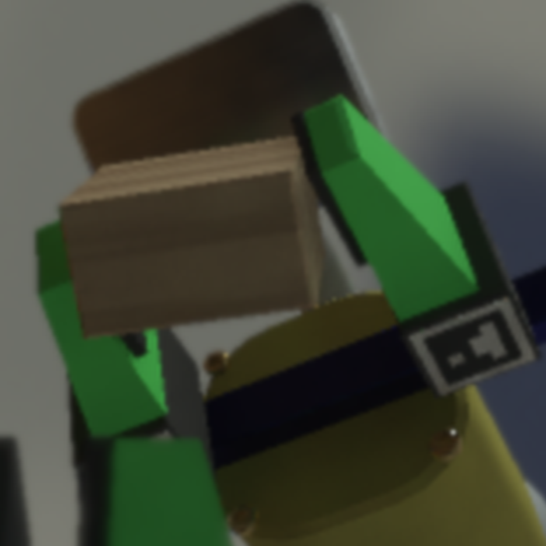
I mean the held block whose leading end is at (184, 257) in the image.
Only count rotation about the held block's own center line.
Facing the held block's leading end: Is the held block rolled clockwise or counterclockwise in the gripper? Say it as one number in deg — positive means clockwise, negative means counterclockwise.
15
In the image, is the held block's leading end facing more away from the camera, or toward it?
Toward
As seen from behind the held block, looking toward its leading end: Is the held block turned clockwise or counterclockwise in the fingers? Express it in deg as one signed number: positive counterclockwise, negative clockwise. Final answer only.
15
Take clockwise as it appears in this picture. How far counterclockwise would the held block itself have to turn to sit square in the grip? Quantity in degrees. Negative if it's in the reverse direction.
15
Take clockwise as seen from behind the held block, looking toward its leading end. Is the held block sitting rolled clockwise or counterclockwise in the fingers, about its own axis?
Counterclockwise
